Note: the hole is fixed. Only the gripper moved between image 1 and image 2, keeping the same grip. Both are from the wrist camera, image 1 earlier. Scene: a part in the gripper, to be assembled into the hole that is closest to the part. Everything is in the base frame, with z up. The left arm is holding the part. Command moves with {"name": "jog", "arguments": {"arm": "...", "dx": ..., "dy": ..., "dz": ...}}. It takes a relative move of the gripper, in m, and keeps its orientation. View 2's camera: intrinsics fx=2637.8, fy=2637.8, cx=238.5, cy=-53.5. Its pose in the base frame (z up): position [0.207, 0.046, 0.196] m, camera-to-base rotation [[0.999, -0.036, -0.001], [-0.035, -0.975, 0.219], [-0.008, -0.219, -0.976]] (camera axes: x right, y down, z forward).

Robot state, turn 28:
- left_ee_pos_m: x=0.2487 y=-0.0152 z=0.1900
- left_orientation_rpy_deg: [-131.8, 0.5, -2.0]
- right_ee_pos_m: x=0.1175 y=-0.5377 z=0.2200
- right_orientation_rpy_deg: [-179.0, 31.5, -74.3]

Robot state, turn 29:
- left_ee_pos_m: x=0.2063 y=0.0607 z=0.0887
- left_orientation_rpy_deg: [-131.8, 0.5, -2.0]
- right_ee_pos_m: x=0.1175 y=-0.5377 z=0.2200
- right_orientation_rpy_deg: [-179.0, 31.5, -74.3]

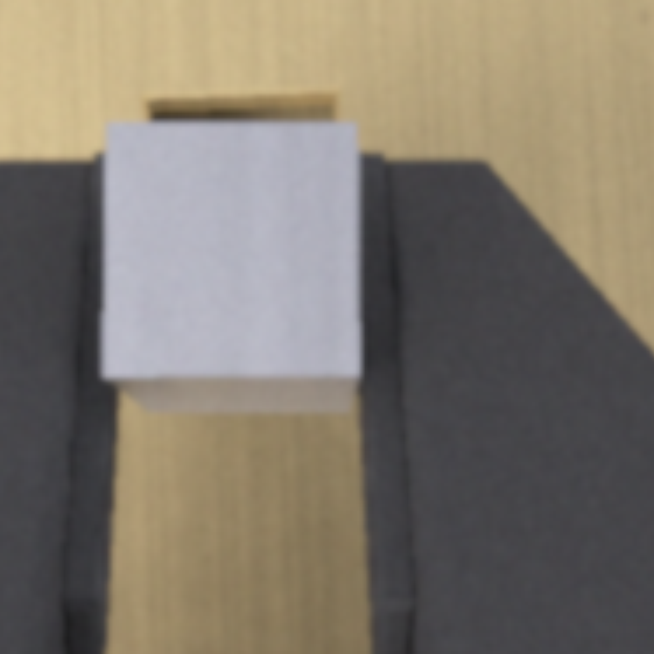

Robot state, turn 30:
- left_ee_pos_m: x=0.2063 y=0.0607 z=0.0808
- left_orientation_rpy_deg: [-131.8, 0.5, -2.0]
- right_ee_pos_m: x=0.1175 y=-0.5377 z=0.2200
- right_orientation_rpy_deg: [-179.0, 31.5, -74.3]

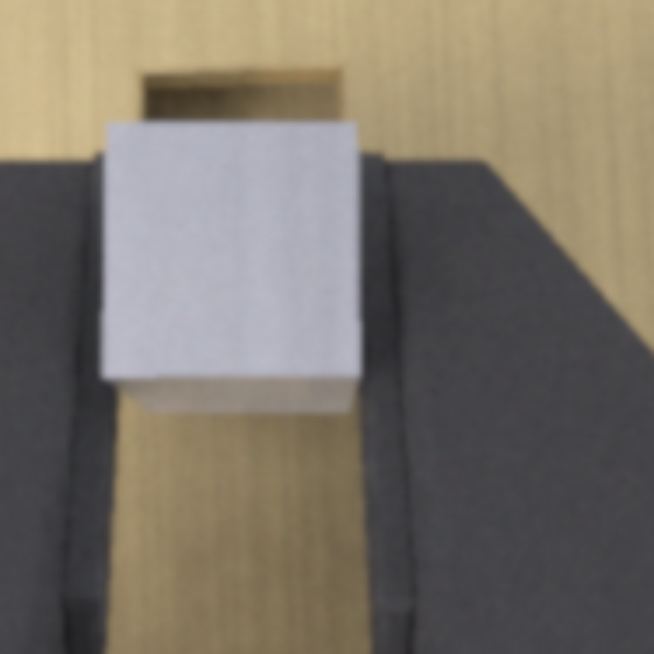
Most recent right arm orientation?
[-179.0, 31.5, -74.3]

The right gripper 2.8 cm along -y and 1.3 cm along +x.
{"name": "jog", "arguments": {"arm": "right", "dx": 0.0130, "dy": -0.0280, "dz": 0.0000}}

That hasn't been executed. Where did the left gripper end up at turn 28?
x=0.2487 y=-0.0152 z=0.1900
